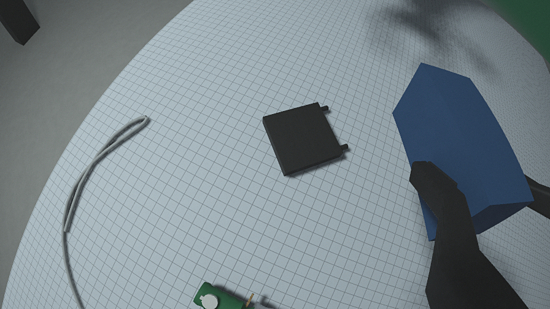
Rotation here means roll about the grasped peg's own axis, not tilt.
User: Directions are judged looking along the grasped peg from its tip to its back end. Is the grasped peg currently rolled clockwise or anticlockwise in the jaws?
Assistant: Anticlockwise
